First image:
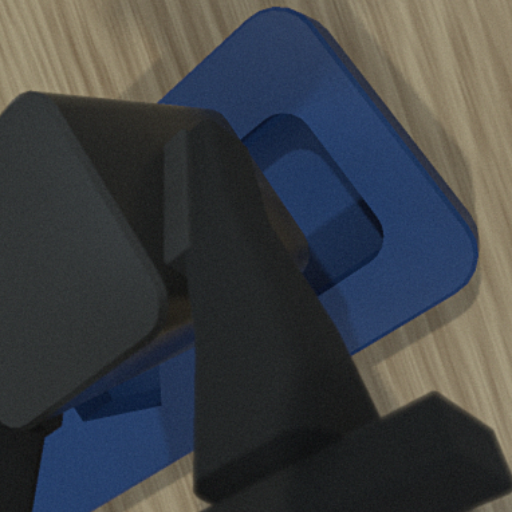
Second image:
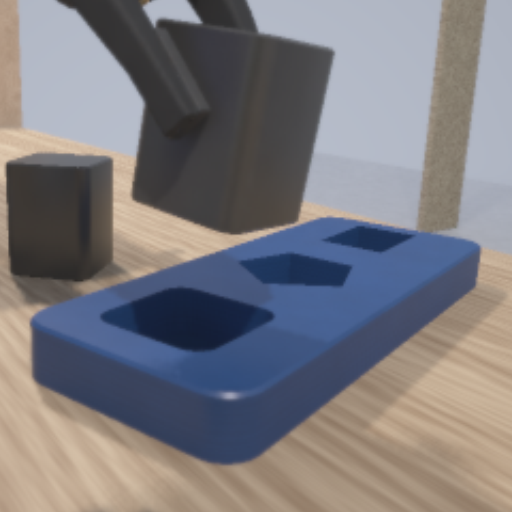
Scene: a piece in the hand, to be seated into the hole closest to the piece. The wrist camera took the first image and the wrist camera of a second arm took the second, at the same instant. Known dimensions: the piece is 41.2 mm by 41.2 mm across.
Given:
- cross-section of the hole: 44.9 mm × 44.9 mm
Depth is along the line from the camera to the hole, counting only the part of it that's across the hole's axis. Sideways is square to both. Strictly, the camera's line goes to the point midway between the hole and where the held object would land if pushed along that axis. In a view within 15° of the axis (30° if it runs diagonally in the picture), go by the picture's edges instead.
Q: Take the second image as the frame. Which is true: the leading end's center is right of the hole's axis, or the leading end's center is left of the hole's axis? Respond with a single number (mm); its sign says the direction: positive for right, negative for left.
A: +7.4
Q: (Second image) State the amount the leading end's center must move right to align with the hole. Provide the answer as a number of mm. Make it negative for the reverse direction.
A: -7.4
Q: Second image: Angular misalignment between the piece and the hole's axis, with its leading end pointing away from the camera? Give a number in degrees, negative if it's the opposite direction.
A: +1
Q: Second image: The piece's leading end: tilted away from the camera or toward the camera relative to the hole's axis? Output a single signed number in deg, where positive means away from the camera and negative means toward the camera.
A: +1
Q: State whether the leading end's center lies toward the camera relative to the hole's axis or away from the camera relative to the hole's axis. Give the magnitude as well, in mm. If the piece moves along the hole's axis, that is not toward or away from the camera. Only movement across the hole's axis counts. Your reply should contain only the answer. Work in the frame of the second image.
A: toward, 1.5 mm
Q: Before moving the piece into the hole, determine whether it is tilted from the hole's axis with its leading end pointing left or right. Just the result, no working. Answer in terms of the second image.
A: left
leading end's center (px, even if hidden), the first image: (196, 231)
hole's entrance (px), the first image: (273, 222)
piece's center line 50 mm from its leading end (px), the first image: (32, 265)
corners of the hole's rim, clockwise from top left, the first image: (164, 202), (288, 99), (397, 244), (259, 335)
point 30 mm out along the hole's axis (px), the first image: (234, 243)
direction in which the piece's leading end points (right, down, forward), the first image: [0.51, -0.10, 0.85]
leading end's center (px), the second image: (215, 210)
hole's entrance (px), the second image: (188, 315)
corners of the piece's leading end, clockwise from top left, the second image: (125, 198), (203, 190), (301, 222), (230, 236)
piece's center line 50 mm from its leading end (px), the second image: (245, 44)
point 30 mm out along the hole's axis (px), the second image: (191, 225)
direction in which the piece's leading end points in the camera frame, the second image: [-0.17, 0.95, 0.27]
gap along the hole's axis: 35.4 mm
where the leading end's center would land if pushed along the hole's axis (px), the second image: (211, 318)
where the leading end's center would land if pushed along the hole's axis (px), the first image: (249, 208)
